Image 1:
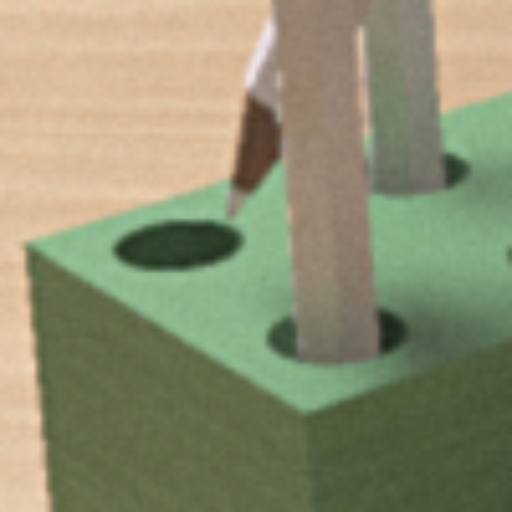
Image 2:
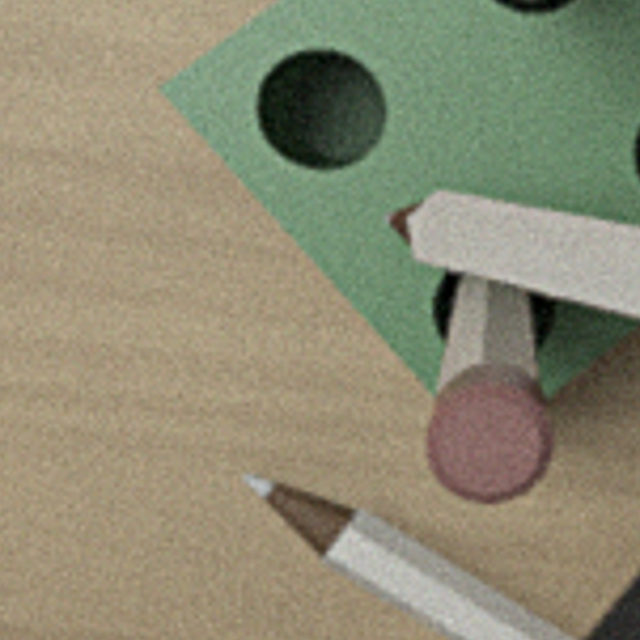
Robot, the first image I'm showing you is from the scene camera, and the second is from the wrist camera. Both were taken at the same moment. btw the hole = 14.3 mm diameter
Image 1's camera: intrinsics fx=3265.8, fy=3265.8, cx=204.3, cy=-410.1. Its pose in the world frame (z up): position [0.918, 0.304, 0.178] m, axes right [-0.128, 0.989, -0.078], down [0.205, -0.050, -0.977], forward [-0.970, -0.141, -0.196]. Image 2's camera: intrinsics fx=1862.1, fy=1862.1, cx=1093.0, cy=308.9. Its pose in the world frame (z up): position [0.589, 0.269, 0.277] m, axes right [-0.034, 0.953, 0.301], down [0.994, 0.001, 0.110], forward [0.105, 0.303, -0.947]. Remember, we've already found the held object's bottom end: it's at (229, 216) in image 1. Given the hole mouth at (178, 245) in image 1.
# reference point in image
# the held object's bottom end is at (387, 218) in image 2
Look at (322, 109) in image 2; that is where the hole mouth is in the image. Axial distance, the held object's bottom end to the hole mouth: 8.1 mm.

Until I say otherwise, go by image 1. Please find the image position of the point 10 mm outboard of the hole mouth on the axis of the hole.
(171, 157)

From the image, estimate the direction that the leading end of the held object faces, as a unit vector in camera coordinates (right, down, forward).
[-0.37, 0.89, 0.27]

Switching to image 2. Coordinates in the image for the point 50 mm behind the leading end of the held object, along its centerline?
(611, 267)

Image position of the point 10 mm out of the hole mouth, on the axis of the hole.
(313, 110)

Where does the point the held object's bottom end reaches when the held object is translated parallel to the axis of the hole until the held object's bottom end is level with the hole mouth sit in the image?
(391, 213)

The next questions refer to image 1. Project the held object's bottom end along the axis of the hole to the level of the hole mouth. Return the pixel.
(235, 289)

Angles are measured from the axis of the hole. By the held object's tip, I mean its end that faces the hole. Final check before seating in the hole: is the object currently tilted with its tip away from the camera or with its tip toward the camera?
It is tilted with its tip 7° away from the camera.

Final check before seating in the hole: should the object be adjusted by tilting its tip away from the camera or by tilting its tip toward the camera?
It should be adjusted by tilting its tip 7° toward the camera.

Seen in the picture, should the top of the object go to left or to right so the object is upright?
left

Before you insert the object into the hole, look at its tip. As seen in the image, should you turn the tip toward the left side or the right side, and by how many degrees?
The right side, 26 degrees

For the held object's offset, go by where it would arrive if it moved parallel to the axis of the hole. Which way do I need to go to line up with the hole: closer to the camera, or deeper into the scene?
Deeper into the scene.

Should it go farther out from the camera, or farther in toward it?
Farther out from the camera, 13.1 mm.

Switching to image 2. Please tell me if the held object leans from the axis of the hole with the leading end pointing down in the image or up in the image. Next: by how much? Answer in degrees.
up, 3°

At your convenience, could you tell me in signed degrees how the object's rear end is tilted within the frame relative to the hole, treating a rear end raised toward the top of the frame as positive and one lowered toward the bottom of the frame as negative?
-3°

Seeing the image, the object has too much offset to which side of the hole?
The right

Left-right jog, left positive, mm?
7.2 mm

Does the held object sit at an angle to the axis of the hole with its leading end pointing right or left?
left
